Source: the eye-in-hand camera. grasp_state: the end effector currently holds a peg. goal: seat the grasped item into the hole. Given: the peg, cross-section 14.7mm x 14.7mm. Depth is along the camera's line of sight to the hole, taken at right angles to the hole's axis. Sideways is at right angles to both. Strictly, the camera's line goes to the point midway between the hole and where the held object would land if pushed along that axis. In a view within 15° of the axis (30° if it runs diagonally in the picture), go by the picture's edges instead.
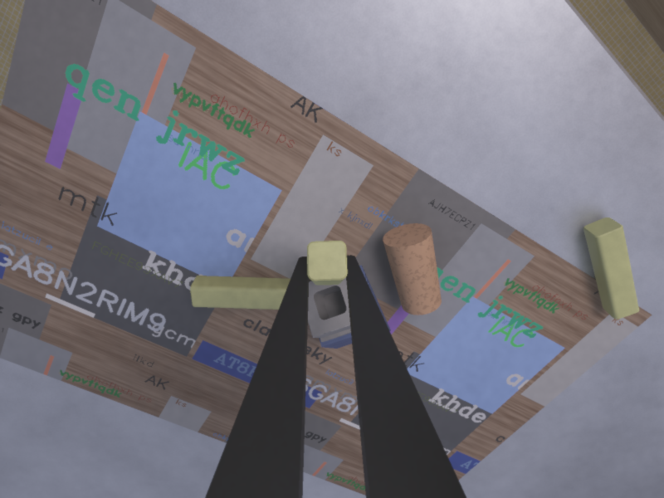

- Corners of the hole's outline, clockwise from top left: (312, 293), (339, 283), (348, 311), (320, 321)
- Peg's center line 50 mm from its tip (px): (327, 262)
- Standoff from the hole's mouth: 5.2 mm
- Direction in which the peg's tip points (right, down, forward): [-0.01, 0.11, 0.99]

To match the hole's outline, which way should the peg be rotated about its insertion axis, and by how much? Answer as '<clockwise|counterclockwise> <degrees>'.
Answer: counterclockwise 16.6

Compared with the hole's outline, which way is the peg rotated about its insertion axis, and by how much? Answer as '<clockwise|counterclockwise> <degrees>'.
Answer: clockwise 16.6

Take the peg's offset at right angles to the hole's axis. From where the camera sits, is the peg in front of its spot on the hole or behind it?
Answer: behind

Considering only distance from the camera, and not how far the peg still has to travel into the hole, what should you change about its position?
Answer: Move it closer to the camera
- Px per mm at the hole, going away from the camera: 1.9
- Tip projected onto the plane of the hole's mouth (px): (329, 272)
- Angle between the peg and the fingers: 39.3 deg
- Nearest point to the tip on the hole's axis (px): (327, 301)
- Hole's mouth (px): (329, 302)
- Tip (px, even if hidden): (327, 270)

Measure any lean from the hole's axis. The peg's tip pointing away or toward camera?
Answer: away

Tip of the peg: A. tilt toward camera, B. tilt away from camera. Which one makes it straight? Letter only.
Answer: A
